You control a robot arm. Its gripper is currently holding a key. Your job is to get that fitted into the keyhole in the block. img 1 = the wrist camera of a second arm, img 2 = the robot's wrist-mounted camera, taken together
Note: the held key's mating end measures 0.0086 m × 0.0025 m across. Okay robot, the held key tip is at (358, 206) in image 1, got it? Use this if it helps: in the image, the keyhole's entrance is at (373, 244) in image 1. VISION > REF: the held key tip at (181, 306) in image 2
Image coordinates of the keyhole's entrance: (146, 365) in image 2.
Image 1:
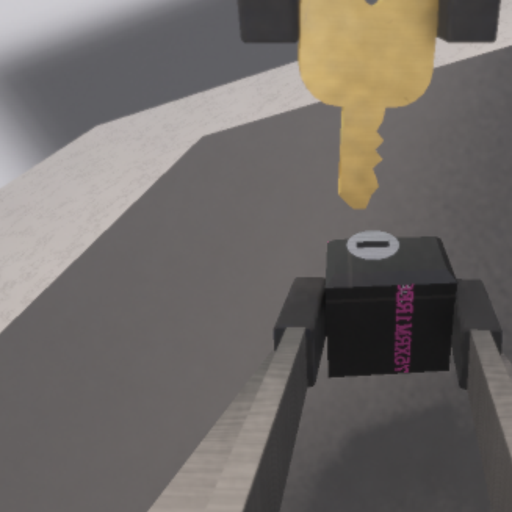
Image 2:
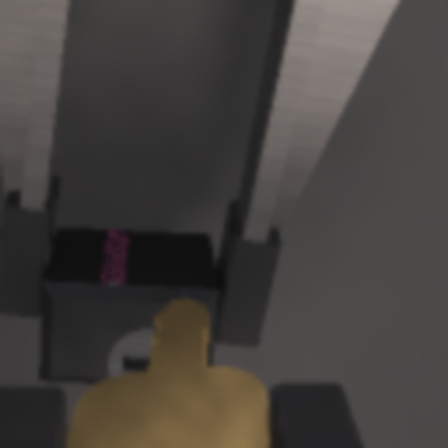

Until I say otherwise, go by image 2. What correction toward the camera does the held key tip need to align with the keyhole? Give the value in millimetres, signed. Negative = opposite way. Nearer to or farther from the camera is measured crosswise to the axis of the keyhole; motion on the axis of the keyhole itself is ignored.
-23.1
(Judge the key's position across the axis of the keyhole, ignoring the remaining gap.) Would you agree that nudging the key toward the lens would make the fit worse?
Yes
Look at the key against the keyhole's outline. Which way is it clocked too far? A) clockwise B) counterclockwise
B
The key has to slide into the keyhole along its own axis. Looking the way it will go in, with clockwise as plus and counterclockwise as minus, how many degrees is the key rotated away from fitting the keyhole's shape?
-10°
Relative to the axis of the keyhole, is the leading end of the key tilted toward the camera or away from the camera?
toward
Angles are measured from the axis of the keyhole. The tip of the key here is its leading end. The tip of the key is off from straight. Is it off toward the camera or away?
toward
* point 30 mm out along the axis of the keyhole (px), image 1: (374, 144)
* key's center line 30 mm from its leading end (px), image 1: (367, 63)
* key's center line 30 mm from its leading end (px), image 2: (171, 413)
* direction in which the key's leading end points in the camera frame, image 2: [0.06, -0.30, 0.95]
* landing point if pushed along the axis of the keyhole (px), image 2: (178, 250)
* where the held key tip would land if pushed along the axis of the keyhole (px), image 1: (358, 300)
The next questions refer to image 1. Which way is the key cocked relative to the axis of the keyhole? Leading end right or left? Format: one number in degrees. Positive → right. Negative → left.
-3
